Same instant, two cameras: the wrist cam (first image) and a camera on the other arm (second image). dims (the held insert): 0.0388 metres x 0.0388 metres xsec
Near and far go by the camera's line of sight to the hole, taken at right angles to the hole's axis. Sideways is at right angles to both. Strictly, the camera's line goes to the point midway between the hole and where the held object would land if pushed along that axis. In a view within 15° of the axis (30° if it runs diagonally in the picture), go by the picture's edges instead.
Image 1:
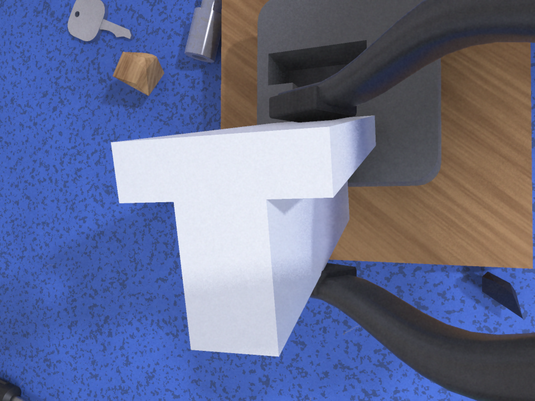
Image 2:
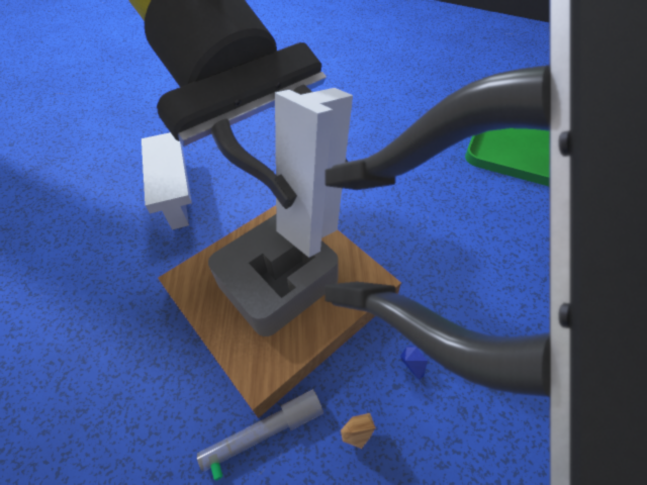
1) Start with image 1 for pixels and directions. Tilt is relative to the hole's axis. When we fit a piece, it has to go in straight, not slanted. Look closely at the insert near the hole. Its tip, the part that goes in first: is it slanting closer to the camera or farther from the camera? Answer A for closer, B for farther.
B

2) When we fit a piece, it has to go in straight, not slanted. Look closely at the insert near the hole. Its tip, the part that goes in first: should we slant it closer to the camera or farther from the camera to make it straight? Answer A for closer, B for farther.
A

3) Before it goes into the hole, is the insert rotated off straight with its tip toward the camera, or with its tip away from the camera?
It's rotated with its tip away from the camera.

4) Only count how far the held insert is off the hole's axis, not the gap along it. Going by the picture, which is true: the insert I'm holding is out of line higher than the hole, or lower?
lower

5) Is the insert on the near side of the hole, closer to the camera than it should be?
Yes

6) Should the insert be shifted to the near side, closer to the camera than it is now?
No

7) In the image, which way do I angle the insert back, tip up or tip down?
Tip down

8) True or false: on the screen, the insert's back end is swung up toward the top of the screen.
False

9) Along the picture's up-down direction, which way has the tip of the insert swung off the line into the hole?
Upward
